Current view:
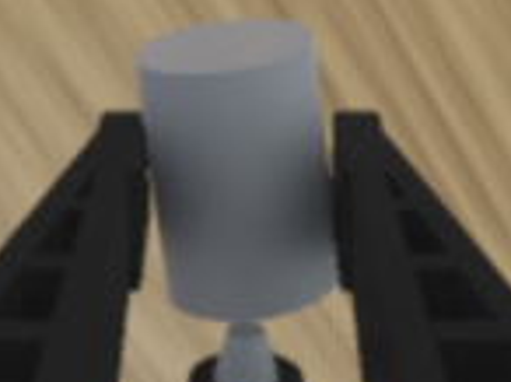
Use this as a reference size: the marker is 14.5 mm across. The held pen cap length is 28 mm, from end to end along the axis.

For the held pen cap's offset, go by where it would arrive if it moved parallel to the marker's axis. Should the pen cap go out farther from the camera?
No

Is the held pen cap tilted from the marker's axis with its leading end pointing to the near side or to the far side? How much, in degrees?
near side, 1°
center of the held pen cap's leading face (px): [254, 283]
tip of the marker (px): [245, 330]
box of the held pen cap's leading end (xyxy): [167, 247, 340, 323]
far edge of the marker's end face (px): [245, 321]
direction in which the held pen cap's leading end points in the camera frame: [0.12, 0.97, 0.23]
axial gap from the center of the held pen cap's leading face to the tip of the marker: 4.9 mm
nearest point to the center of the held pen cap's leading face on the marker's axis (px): [245, 289]
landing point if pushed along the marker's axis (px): [254, 324]
